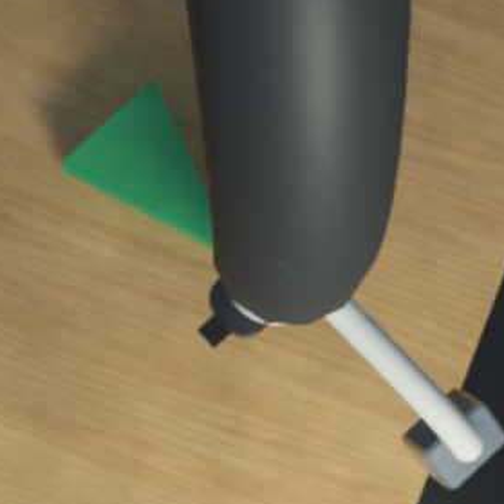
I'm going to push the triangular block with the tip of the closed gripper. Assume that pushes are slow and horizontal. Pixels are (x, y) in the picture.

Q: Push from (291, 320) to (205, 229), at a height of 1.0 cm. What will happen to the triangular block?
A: It slides along with almost no turn.
